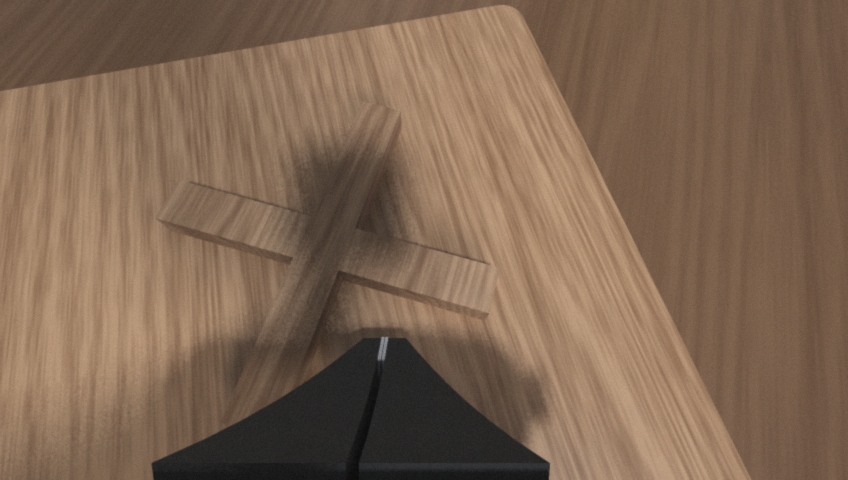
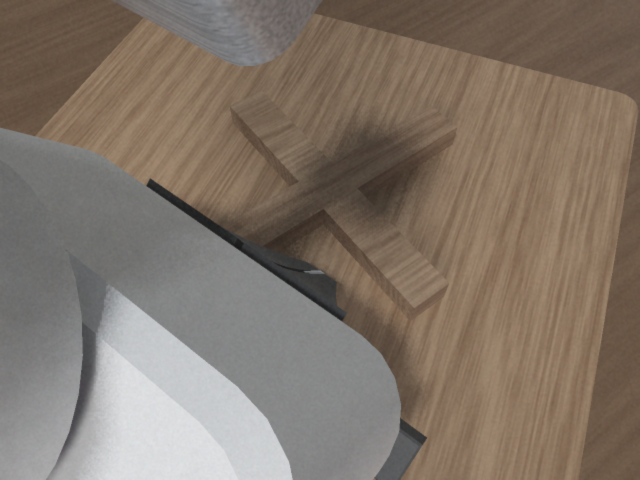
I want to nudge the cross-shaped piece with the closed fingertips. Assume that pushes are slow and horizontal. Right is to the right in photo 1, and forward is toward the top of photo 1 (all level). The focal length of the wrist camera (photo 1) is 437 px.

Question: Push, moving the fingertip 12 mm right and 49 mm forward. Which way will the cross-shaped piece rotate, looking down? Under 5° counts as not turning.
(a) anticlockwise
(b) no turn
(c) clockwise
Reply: a

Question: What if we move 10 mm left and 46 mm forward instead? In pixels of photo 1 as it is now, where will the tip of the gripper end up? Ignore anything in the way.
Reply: [362, 228]

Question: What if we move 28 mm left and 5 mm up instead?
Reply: [292, 357]
